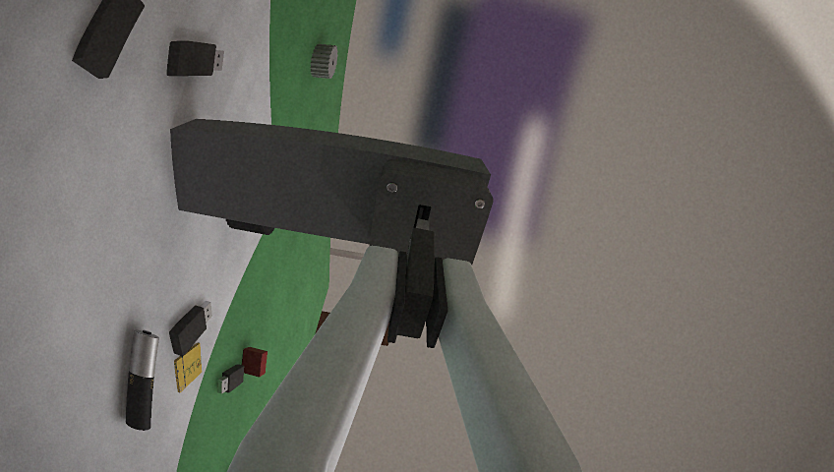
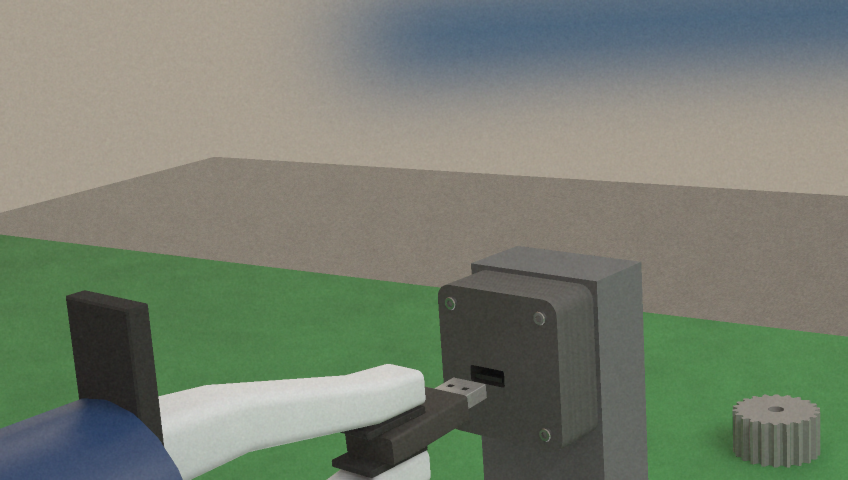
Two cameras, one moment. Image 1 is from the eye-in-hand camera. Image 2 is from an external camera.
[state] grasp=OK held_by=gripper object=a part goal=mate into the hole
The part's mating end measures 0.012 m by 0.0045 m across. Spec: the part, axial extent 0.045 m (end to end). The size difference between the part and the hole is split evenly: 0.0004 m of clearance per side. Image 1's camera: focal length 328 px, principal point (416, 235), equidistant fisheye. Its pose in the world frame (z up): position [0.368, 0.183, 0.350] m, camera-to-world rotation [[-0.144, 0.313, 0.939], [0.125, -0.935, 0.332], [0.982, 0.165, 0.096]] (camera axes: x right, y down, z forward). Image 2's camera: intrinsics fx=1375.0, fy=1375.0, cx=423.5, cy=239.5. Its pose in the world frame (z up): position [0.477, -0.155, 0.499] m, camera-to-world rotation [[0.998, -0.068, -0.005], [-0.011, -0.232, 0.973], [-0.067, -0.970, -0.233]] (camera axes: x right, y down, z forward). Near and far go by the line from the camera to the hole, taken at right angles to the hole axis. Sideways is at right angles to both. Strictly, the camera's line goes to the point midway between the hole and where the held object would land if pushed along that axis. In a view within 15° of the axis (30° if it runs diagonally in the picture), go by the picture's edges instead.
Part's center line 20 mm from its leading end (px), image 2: (427, 412)
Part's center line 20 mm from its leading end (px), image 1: (417, 263)
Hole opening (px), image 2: (487, 376)
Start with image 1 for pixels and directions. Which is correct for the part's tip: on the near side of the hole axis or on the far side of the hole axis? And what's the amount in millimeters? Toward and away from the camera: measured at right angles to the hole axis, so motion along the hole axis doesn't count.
Far side, 0.9 mm
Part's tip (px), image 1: (420, 233)
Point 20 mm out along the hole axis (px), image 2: (444, 396)
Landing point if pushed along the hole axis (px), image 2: (490, 378)
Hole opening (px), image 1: (421, 219)
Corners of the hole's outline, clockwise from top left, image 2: (470, 364), (503, 371), (504, 388), (471, 380)
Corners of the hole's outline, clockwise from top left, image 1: (418, 204), (431, 206), (424, 233), (412, 231)
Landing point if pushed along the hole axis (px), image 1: (420, 221)
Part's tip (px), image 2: (470, 387)
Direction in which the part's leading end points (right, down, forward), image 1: [0.06, -0.51, 0.86]
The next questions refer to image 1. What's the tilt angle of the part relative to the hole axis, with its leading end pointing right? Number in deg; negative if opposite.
3
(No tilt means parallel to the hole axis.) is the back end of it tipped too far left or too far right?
left
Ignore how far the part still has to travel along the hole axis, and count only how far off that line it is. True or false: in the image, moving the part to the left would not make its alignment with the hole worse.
False
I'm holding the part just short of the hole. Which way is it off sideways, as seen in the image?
Left.
